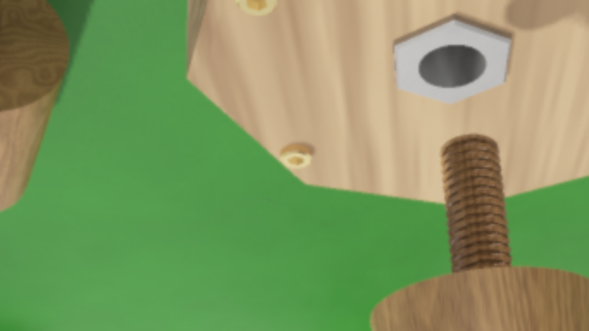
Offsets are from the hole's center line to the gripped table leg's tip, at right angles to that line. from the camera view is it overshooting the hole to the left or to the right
to the right

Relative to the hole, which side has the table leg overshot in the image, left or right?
Right

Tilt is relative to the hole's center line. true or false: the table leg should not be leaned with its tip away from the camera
false

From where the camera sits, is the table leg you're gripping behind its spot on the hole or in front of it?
In front

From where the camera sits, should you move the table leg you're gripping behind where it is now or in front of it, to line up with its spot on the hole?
Behind

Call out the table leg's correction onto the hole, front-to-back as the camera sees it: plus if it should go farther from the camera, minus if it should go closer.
+1.6 mm
